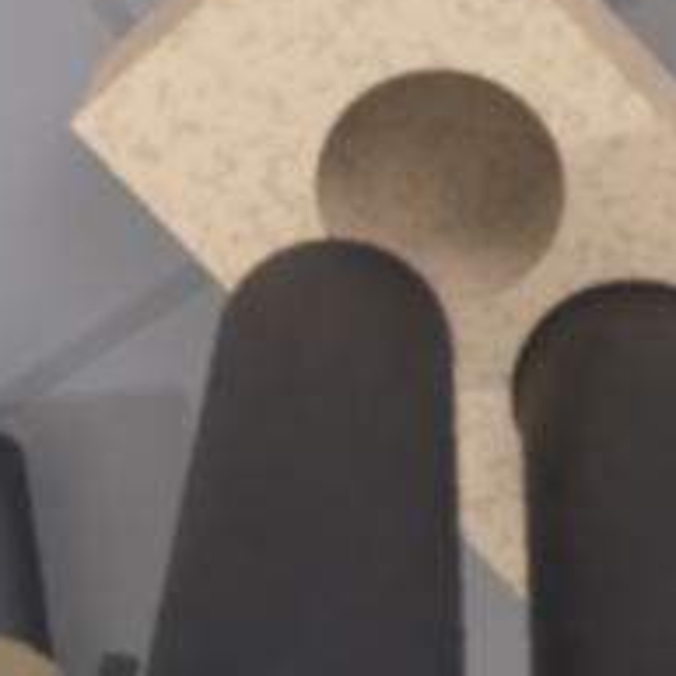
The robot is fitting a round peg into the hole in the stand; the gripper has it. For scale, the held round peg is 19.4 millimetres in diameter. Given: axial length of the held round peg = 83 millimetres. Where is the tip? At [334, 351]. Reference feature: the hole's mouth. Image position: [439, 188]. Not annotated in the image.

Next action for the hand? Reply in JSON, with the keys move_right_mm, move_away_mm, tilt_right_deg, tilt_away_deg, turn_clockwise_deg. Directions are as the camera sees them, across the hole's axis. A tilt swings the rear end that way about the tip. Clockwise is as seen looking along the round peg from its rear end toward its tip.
{"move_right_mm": 7.3, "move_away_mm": -11.5, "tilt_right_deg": -1, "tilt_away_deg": 1, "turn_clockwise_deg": 0}

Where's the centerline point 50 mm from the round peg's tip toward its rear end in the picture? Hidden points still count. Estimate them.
[308, 654]

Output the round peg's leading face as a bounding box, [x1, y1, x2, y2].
[216, 237, 454, 463]

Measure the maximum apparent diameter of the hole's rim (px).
252 px

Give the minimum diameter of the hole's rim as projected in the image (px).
238 px

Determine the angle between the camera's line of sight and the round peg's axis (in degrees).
22 degrees

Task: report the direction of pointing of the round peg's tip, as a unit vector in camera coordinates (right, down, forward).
[0.07, -0.18, 0.98]

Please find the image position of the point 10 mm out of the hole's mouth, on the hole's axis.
[437, 230]

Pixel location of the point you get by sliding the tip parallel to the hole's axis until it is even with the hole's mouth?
[340, 309]

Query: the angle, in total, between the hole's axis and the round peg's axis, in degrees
2 degrees
